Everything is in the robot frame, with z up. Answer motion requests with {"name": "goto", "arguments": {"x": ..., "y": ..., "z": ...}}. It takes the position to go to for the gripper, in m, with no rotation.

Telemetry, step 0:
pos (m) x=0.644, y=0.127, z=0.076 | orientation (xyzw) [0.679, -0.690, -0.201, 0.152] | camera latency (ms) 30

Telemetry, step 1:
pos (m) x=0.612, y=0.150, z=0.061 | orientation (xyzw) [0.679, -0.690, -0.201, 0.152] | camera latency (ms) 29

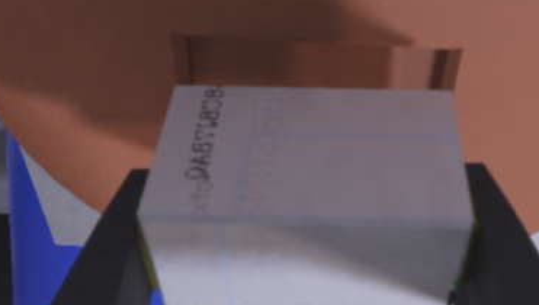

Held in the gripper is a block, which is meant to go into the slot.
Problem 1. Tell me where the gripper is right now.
x=0.612, y=0.150, z=0.061

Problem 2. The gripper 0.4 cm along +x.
{"name": "goto", "arguments": {"x": 0.616, "y": 0.150, "z": 0.061}}
